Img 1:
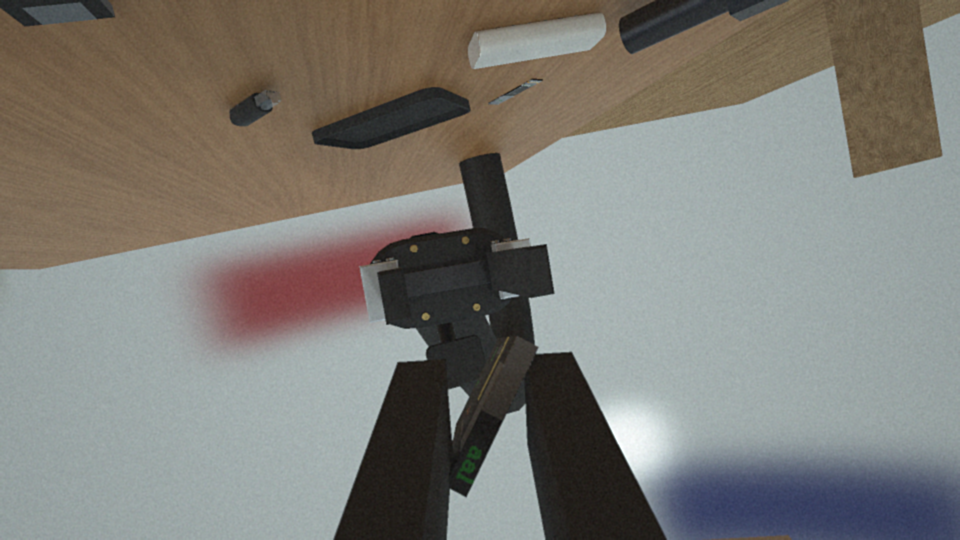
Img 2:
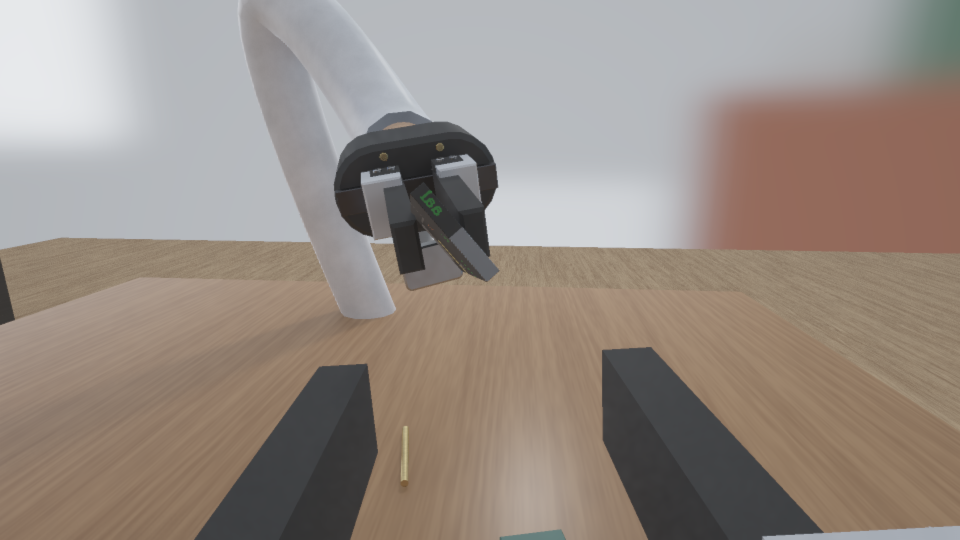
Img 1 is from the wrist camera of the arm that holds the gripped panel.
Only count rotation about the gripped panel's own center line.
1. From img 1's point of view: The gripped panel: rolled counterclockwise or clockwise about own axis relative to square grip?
clockwise

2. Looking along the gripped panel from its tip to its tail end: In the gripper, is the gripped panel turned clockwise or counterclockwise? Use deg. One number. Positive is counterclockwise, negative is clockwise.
30

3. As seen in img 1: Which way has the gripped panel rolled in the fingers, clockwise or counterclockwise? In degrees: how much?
30 deg clockwise
